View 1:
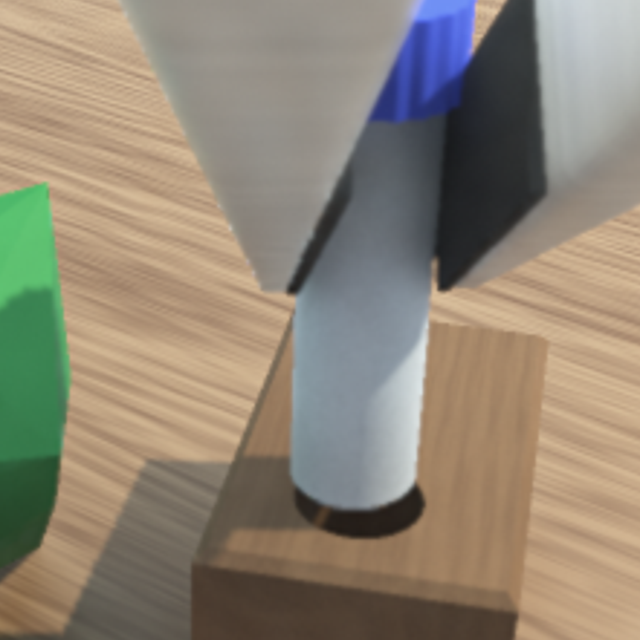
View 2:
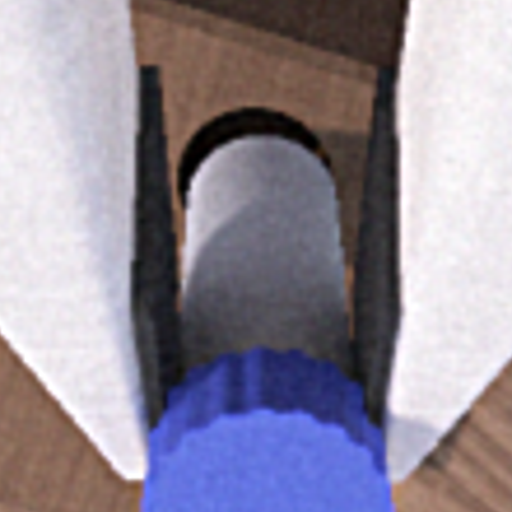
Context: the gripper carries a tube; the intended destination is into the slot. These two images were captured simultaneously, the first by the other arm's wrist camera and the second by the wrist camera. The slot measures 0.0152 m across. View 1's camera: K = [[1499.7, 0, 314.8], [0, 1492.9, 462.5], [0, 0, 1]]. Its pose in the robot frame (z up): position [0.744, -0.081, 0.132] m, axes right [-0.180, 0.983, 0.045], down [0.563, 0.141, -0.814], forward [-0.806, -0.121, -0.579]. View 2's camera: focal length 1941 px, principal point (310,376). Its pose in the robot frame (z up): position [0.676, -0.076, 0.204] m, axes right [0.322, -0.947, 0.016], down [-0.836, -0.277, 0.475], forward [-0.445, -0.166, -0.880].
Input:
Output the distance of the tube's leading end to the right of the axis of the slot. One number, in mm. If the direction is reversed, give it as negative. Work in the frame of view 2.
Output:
0.8
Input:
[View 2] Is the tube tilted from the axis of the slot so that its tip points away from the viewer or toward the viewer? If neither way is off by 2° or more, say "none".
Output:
none
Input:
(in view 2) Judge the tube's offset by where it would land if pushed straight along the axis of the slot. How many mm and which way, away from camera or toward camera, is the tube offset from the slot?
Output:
1.2 mm away from the camera.
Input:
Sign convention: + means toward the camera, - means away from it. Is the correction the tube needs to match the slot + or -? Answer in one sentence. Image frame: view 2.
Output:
The correction is +.
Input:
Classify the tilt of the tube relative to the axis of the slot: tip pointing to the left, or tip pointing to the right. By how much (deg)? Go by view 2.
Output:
1° left
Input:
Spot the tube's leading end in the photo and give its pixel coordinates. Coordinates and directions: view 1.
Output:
(352,477)
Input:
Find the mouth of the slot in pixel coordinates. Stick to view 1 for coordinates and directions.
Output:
(359,498)
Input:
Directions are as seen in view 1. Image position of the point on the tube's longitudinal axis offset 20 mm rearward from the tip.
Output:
(361,327)
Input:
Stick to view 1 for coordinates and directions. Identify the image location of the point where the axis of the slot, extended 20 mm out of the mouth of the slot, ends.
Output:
(371,350)
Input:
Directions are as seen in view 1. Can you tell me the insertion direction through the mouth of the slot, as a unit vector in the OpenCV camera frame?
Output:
[-0.05, 0.81, 0.58]
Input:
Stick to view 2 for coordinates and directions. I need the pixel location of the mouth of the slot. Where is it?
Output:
(254,181)
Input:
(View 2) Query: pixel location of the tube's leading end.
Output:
(262,201)
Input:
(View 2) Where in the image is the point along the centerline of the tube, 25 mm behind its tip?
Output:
(264,318)
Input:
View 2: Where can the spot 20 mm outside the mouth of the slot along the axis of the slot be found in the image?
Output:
(252,268)
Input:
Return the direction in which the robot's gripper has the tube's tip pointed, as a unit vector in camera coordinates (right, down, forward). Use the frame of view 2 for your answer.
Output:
[-0.03, -0.48, 0.88]
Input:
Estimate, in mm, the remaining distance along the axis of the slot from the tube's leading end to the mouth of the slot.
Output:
2.2 mm
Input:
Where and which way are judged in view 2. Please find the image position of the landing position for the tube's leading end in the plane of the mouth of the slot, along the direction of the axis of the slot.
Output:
(262,192)
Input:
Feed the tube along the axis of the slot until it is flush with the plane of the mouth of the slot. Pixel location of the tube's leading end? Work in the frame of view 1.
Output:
(351,492)
